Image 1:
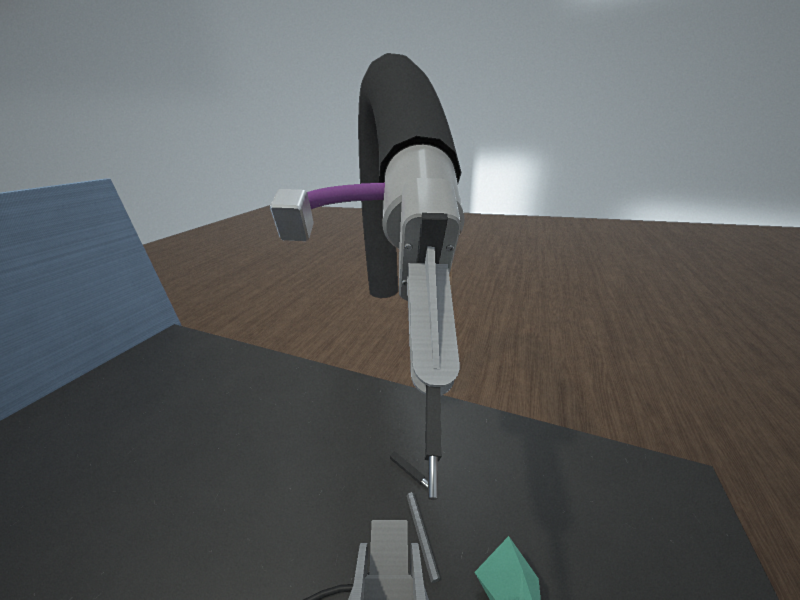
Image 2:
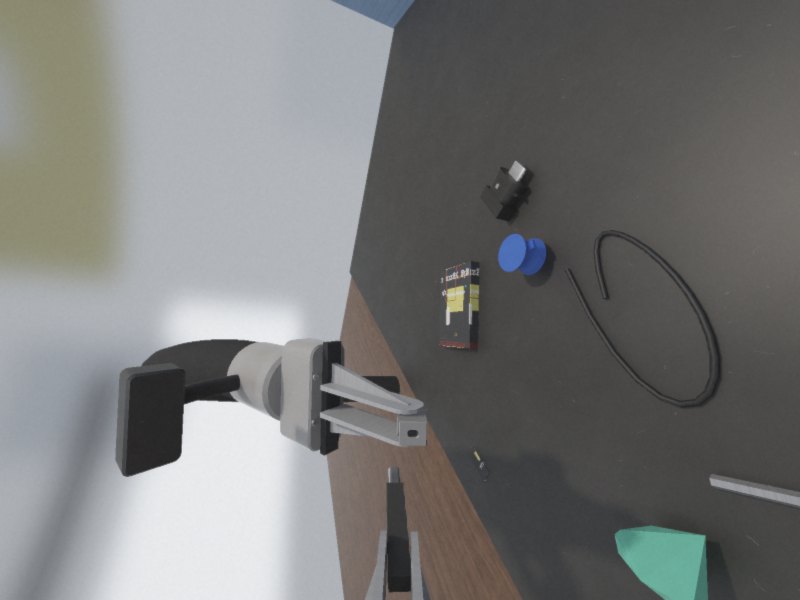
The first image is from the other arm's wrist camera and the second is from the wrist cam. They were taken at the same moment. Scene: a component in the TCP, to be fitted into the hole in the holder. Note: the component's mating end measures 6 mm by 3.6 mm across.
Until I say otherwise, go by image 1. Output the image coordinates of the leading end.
(432, 498)
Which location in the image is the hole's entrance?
(389, 520)
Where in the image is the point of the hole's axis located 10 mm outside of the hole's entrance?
(389, 491)
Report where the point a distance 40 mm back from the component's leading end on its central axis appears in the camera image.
(433, 400)
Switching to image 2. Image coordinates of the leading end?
(394, 469)
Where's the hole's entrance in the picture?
(413, 433)
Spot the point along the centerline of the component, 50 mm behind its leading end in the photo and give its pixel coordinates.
(398, 553)
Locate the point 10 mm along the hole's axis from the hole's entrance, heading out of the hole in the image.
(413, 442)
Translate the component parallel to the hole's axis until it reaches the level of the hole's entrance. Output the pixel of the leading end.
(394, 463)
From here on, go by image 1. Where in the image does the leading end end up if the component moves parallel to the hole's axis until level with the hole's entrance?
(434, 519)
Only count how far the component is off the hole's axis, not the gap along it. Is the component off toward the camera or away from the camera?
toward the camera
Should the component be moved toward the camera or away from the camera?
away from the camera
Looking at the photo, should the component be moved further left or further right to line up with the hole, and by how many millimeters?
Further left, 18 mm
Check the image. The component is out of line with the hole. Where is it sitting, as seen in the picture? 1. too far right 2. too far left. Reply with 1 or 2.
1
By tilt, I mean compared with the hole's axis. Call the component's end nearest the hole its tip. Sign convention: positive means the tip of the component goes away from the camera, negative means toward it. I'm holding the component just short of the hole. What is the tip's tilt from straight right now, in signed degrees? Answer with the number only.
-4
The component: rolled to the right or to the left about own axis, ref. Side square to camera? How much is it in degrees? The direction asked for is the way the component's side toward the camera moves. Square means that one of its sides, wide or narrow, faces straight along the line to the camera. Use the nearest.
Can't tell exactly from this view: somewhere between 10 deg left and 21 deg right. A closer look or another angle would help.
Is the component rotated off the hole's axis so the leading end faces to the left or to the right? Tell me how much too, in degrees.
Left, 5 deg
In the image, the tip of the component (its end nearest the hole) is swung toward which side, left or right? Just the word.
left
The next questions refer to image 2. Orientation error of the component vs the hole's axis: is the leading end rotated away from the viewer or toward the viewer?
Toward
